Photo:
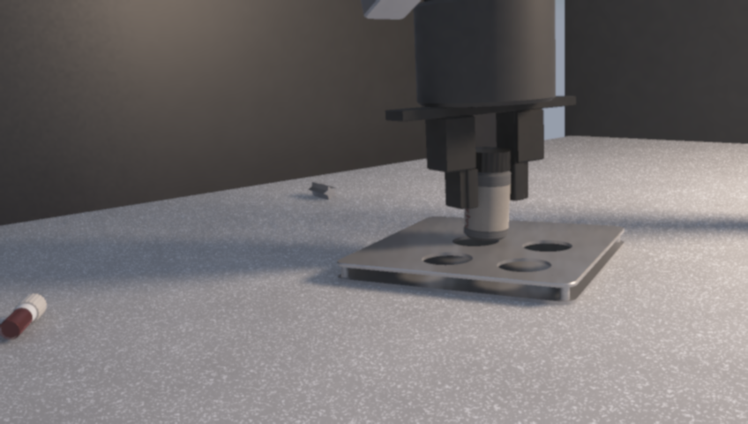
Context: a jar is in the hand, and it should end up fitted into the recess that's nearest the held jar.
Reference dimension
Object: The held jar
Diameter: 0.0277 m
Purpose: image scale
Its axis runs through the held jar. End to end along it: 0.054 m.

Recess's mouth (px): (475, 240)
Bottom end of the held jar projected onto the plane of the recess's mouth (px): (485, 239)
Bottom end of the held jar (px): (485, 235)

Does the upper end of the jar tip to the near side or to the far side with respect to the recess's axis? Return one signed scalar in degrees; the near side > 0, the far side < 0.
+1.8
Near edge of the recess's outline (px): (475, 246)

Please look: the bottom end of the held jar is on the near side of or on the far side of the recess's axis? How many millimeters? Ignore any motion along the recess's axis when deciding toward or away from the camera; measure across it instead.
Can't tell exactly from this view: probably between 4 mm to the near side and 7 mm to the far side. A closer look or another angle would help.
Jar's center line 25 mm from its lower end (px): (487, 196)
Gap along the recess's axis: 2 mm
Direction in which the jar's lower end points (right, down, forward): [-0.01, 0.97, 0.23]
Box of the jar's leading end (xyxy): [466, 231, 504, 240]
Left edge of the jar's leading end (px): (466, 235)
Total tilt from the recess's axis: 3.9°
